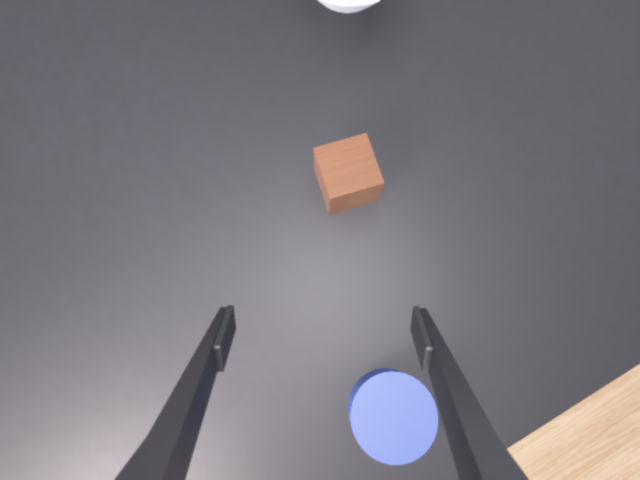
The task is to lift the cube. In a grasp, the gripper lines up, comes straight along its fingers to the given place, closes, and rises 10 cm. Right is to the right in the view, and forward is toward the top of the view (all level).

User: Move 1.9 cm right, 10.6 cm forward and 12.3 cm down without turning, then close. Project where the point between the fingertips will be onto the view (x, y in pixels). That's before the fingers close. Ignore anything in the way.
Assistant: [350, 172]

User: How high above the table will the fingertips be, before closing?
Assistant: 3.0 cm

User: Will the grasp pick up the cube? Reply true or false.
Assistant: true

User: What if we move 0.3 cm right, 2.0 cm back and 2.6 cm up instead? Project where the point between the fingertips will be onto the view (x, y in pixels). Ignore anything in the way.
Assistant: [335, 381]

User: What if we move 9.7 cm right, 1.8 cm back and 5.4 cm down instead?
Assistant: [525, 359]

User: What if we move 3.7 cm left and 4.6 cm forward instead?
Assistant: [227, 196]

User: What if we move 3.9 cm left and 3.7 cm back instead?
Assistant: [208, 424]

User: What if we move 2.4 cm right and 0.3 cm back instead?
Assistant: [388, 325]

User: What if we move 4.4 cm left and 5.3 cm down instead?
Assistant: [232, 322]

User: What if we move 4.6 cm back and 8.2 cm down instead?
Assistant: [323, 412]

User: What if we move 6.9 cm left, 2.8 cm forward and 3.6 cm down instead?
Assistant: [175, 258]
